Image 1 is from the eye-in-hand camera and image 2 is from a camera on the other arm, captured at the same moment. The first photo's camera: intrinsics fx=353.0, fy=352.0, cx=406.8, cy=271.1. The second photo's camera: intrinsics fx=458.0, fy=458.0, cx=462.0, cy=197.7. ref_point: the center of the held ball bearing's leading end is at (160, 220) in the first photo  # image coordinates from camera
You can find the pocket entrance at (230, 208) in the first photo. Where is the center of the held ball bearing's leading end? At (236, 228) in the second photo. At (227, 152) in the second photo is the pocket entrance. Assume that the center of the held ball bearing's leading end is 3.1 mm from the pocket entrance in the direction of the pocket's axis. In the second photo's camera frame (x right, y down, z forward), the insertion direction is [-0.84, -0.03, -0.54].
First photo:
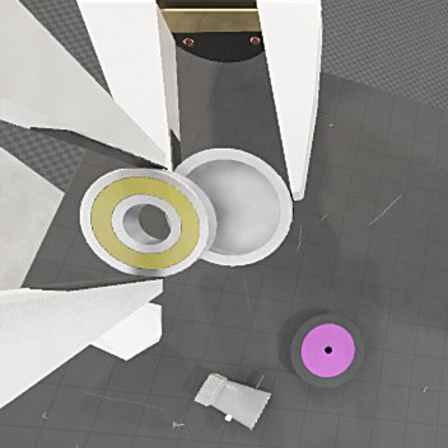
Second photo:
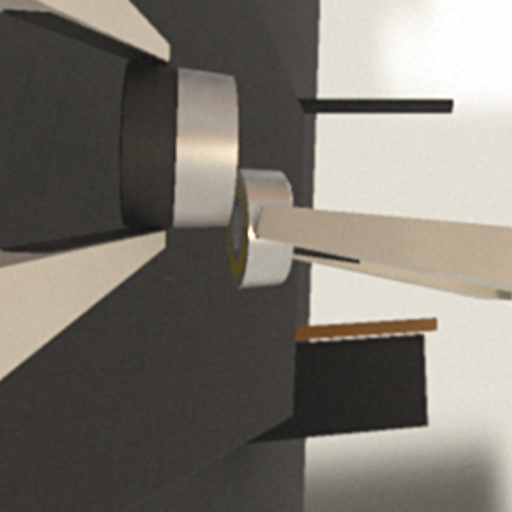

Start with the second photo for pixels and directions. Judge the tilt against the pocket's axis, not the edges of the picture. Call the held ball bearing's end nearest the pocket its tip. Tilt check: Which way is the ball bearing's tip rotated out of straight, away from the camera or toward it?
The tip is rotated 3.7° toward the camera.
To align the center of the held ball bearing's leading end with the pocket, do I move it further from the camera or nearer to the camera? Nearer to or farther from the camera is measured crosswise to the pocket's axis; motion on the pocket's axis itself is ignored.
nearer
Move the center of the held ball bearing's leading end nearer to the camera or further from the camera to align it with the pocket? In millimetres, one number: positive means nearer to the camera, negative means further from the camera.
2.1
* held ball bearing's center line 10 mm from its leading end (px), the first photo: (149, 223)
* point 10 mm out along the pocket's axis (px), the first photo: (224, 208)
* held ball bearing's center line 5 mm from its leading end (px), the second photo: (254, 227)
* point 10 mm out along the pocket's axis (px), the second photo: (264, 154)
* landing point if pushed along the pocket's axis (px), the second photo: (224, 228)
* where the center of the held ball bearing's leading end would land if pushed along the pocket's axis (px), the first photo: (164, 220)
